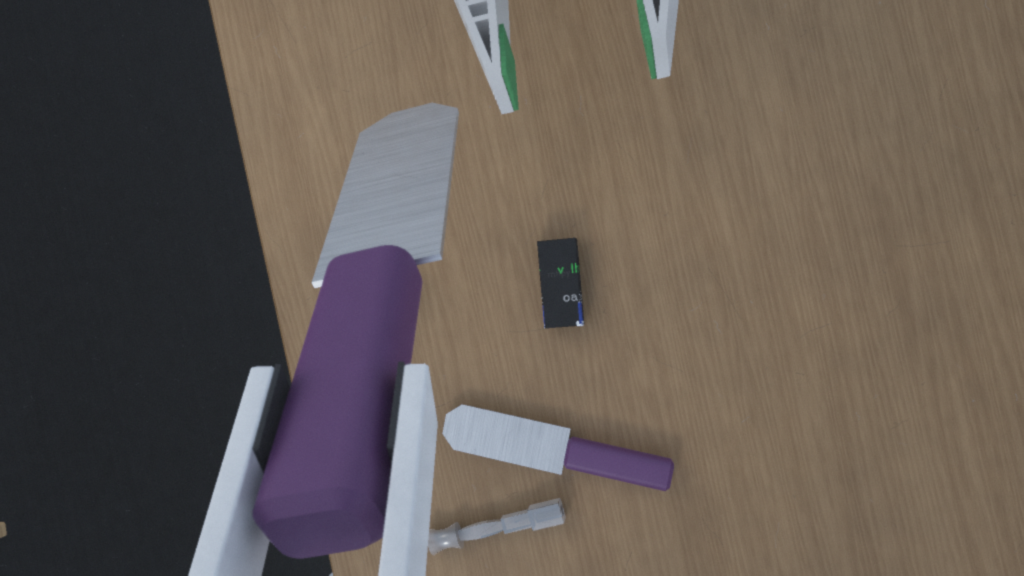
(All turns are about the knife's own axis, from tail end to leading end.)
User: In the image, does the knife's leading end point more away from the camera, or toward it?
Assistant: Away
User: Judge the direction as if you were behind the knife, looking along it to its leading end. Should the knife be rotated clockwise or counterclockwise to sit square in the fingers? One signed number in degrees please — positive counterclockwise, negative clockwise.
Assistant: -14
